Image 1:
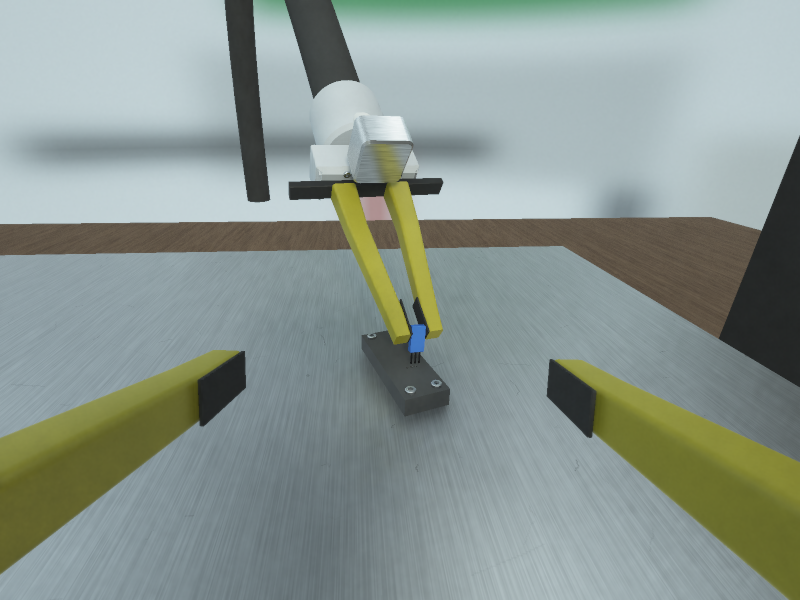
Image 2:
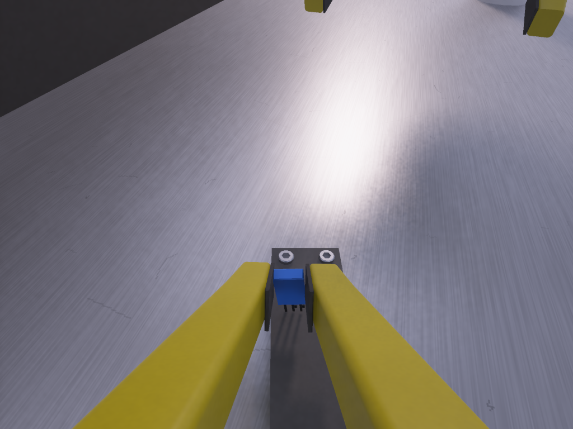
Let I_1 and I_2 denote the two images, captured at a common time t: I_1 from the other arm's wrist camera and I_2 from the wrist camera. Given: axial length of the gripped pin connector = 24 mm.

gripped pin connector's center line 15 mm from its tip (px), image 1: [416, 339]
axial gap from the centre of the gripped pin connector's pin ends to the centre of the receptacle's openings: 0.5 mm
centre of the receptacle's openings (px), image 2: [302, 306]
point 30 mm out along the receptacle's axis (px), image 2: [308, 245]
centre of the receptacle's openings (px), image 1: [411, 366]
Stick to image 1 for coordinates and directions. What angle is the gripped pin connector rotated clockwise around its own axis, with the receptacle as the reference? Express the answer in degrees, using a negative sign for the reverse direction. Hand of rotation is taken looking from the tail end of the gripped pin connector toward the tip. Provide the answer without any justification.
3
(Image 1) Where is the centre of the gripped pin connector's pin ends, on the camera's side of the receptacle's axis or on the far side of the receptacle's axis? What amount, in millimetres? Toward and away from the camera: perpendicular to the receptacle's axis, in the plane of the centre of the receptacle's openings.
3.1 mm to the far side
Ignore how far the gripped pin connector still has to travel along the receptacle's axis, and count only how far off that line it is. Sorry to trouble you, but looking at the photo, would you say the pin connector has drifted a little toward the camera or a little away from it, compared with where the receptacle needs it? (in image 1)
away
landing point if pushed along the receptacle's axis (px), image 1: [414, 364]
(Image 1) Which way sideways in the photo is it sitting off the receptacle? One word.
right
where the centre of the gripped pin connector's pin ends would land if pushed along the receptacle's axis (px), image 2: [293, 311]
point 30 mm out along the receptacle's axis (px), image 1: [413, 321]
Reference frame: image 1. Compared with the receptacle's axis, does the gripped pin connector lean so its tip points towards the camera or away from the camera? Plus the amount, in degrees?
10 deg towards
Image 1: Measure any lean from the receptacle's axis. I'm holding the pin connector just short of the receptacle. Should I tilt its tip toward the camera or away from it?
Away from the camera.
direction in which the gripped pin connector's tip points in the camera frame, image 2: [0.08, 0.64, 0.76]
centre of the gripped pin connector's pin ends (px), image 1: [414, 363]
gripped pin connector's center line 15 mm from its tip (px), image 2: [290, 288]
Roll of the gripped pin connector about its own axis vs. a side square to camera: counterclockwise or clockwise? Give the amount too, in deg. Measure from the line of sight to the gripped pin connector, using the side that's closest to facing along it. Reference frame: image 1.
Unclear from this view: somewhere between 13 deg counterclockwise and 55 deg counterclockwise. A closer look or another angle would help.
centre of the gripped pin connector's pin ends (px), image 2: [293, 310]
